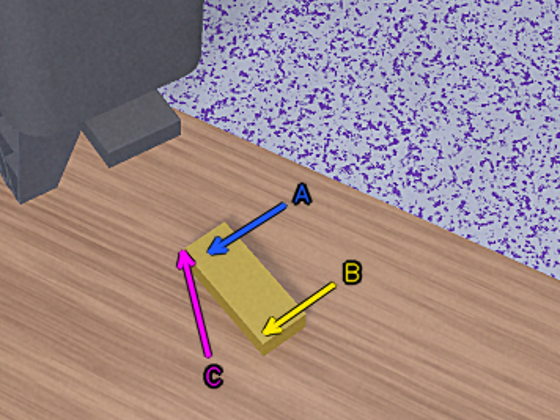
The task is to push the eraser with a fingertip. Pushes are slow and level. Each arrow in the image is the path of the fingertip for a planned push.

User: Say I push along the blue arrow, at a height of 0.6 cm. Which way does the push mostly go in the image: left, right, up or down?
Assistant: left

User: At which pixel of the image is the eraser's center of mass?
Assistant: (243, 288)

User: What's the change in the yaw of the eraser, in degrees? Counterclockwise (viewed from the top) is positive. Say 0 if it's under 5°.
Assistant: 28
